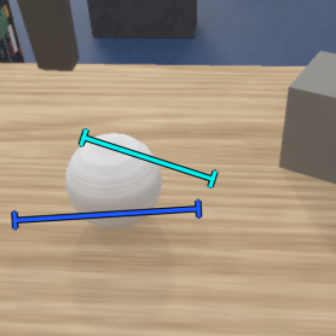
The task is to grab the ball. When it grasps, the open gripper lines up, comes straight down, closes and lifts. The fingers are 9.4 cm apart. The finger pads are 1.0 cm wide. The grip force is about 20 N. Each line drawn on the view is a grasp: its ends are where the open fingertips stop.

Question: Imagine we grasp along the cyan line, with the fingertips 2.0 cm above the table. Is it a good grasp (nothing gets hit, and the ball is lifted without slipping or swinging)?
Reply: No
